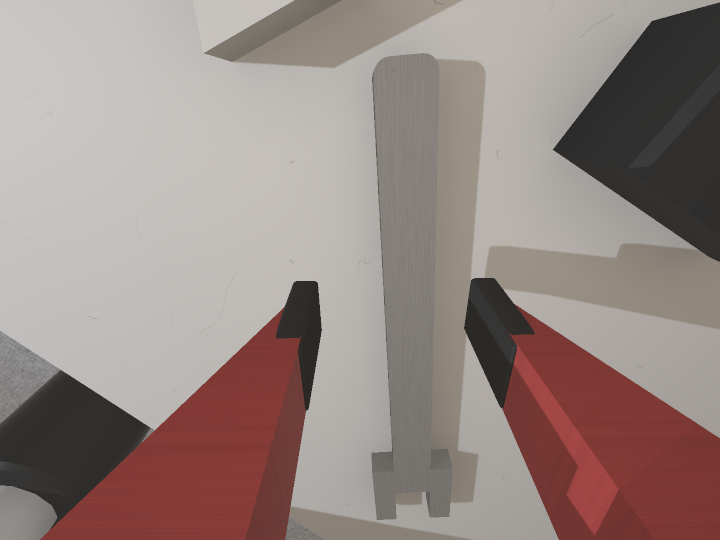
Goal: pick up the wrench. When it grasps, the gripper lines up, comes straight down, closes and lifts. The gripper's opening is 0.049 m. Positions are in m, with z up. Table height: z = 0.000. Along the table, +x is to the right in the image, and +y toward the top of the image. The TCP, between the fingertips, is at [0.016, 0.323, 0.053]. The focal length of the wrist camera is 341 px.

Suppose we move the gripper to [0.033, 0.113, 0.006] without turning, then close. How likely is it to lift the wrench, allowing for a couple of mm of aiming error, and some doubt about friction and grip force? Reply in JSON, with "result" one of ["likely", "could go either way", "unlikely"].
{"result": "unlikely"}
